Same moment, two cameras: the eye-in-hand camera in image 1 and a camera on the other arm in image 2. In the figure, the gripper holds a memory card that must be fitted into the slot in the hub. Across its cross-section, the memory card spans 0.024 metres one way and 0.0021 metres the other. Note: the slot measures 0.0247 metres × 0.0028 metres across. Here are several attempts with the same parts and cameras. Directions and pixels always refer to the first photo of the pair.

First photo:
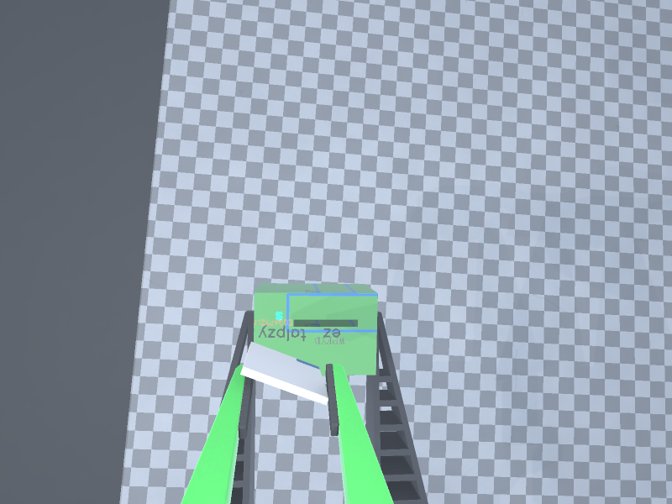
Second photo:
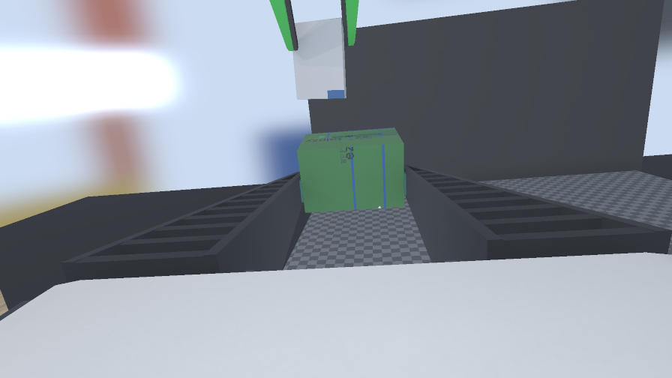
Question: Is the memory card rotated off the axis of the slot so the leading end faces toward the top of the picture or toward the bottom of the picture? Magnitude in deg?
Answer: down, 2.5°
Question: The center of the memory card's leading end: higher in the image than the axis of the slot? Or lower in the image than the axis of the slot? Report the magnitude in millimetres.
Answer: lower, 6.9 mm
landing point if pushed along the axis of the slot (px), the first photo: (285, 342)
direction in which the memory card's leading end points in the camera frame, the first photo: [-0.13, 0.00, 0.99]

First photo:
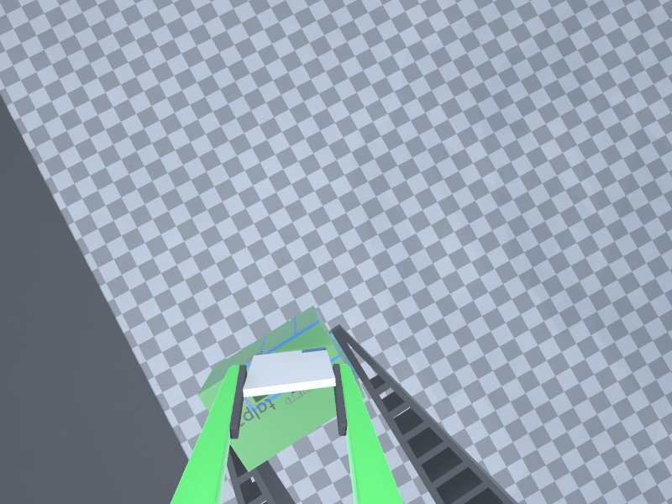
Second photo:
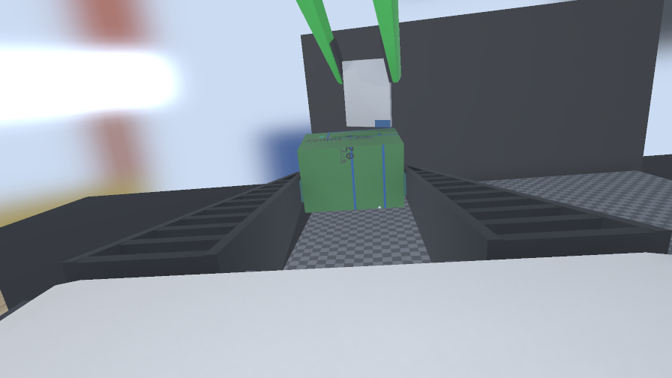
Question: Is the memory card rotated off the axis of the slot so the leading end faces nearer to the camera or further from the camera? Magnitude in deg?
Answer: 0.0°
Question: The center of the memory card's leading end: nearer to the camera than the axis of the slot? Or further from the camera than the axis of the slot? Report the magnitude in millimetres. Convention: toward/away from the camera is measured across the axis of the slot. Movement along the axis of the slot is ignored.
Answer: nearer, 9.3 mm
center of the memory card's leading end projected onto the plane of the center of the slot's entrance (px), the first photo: (290, 352)
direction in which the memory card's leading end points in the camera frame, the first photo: [-0.10, -0.04, 0.99]

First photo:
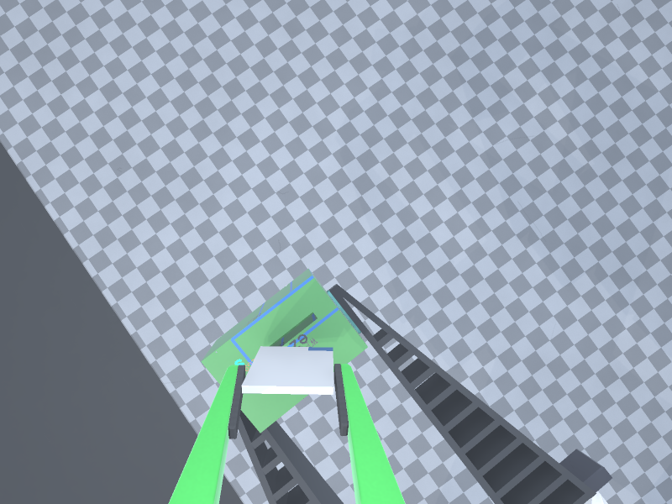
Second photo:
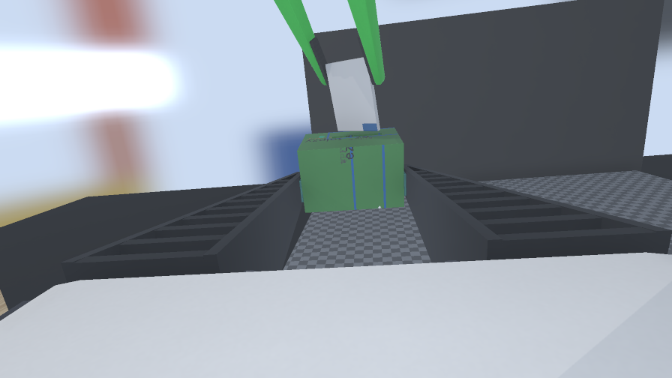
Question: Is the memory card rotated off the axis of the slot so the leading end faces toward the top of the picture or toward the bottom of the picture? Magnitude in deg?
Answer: up, 3.9°
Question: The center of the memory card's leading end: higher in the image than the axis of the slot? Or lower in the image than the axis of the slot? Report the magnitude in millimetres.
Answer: lower, 3.3 mm
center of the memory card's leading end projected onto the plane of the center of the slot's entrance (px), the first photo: (296, 347)
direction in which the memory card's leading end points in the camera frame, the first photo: [-0.02, -0.11, 0.99]

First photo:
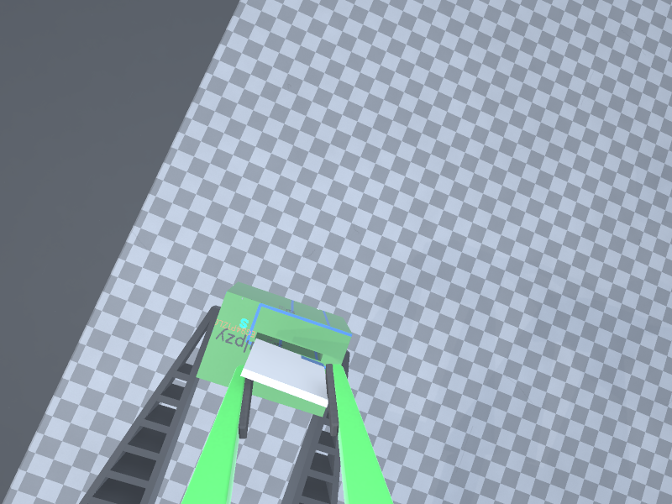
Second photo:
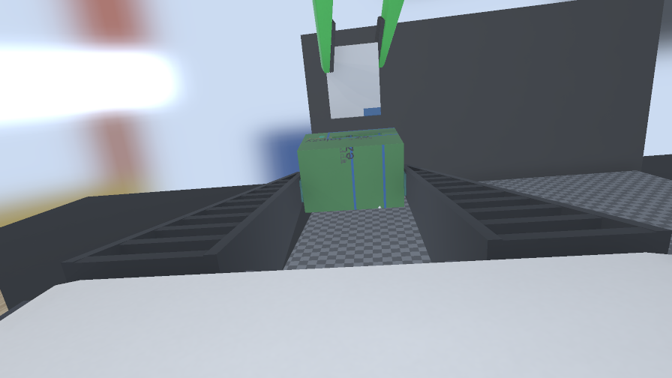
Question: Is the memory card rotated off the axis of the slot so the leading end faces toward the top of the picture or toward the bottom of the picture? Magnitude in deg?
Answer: up, 0.3°
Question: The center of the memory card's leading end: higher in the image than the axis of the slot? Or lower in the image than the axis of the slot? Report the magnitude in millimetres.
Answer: higher, 0.1 mm
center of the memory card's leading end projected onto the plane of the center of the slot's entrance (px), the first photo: (289, 346)
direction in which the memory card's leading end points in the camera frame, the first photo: [-0.08, -0.05, 1.00]

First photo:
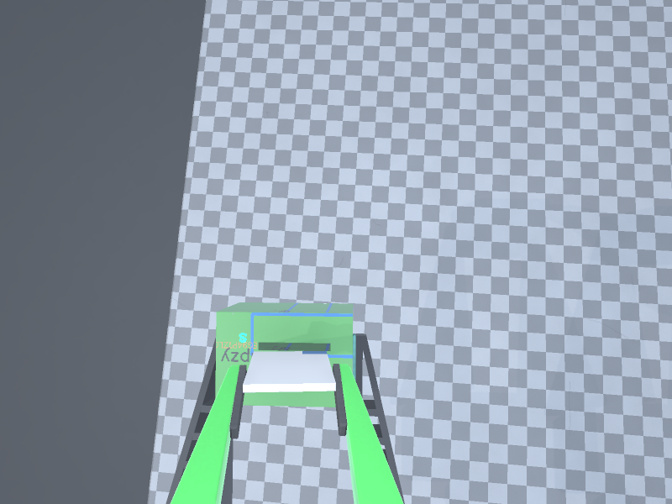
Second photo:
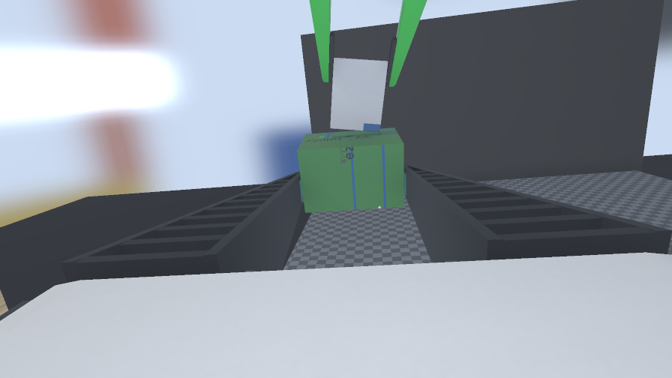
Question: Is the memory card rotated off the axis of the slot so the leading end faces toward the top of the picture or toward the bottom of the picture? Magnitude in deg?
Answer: up, 2.8°
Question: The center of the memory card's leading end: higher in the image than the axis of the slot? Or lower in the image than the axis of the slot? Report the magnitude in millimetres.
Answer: lower, 1.8 mm
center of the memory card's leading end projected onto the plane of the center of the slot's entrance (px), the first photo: (291, 352)
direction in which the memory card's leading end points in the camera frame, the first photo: [-0.10, -0.04, 0.99]

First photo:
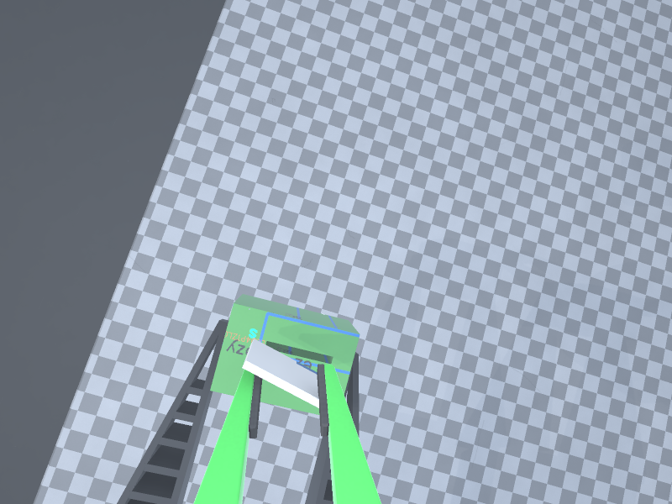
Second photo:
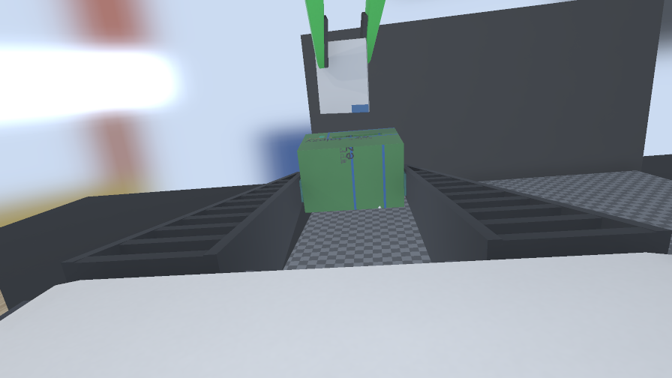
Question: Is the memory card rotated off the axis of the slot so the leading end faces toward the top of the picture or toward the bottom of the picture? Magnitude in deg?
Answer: down, 1.8°
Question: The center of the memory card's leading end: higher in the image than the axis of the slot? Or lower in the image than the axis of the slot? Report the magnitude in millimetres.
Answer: higher, 1.0 mm
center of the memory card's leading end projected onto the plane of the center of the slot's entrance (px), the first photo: (284, 350)
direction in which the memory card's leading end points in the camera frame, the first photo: [-0.12, 0.02, 0.99]
